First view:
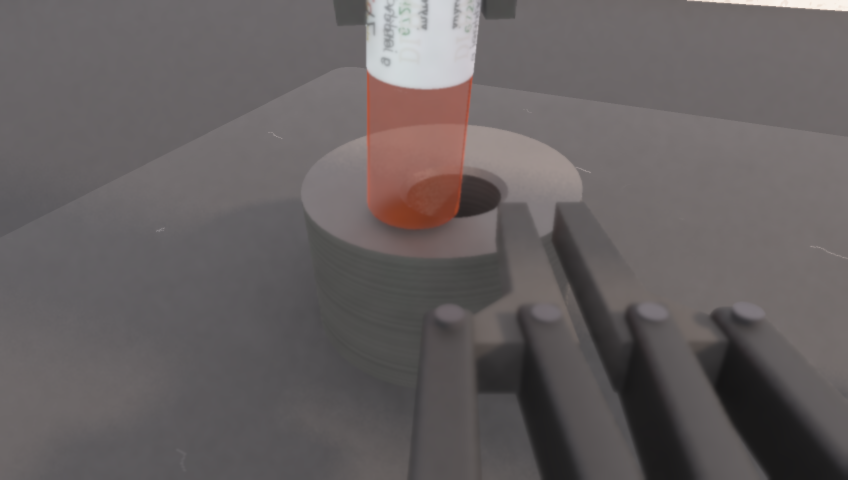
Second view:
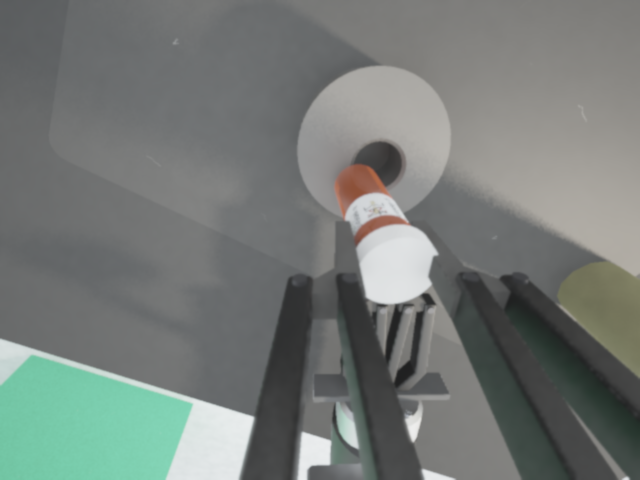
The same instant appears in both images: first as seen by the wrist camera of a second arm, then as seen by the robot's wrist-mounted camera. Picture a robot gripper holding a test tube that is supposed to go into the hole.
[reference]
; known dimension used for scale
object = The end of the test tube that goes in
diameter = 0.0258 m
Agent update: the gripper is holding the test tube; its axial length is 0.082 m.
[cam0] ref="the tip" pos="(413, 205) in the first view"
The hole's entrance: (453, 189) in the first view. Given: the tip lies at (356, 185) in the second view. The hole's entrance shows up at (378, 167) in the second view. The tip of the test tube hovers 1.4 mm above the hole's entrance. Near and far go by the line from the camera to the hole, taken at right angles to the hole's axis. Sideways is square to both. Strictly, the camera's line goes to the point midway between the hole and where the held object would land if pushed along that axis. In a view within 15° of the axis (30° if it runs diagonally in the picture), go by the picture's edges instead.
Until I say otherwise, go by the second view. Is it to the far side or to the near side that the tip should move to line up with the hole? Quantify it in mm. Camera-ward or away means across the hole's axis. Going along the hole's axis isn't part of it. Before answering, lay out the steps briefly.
The second view: tip at (356, 185), hole at (378, 167)
The first view: tip at (413, 205), hole at (453, 189)
Let g be the gap along the axis, d the offset away from the second view's camera, and s the offset to the right in the second view
s ≈ -15.9 mm
In the second view it looks 1.4 mm out along the axis: 0.33 g + 0.94 d + 0.12 s = 1.4
In the first view it looks -4.3 mm out along the axis: 0.88 g - 0.4 d + 0.27 s = -4.3
Solving: g = 1.4 mm, d = 3.0 mm
Final answer: 3.0 mm to the near side
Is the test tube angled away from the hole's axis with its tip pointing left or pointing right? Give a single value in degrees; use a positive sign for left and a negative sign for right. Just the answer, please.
2
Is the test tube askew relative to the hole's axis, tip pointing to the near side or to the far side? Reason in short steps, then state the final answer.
If it were straight, the test tube would be seen about 20° from end-on
It's seen about 26° from end-on
Its rear end leans 26 - 20 = 6° to the far side, so its tip points to the near side
Final answer: Near side
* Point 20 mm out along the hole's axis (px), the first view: (453, 127)
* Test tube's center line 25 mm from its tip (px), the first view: (417, 124)
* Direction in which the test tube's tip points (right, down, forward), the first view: [-0.05, 0.79, 0.61]
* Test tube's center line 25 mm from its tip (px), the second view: (365, 204)
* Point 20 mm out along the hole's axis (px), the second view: (385, 177)
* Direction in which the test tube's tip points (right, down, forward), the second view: [-0.09, -0.54, 0.83]
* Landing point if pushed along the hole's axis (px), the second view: (355, 184)
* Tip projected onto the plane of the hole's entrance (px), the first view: (413, 209)
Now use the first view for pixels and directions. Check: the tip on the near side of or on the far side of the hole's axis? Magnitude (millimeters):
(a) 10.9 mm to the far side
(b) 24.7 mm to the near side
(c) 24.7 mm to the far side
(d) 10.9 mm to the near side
d
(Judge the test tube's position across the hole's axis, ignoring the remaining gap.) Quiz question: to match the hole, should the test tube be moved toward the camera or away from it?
Away from it
